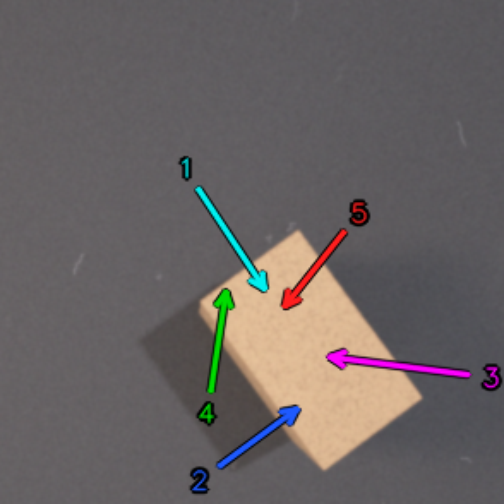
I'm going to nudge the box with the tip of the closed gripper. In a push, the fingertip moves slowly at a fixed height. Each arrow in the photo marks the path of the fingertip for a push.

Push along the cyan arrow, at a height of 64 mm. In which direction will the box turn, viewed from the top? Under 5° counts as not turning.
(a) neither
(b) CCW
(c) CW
a
